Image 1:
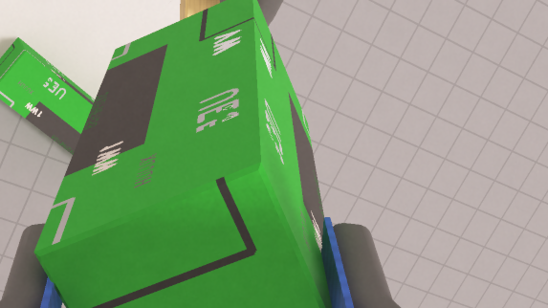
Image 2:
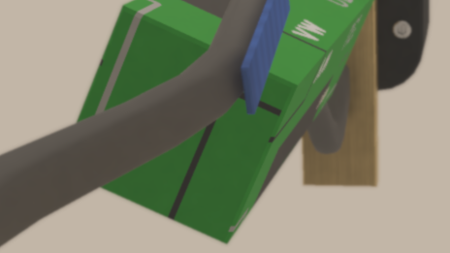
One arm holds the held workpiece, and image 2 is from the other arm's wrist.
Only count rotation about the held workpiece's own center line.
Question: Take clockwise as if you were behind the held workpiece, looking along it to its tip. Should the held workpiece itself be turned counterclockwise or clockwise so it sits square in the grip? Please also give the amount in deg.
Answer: 24° clockwise
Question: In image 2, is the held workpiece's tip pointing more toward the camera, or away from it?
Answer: Toward
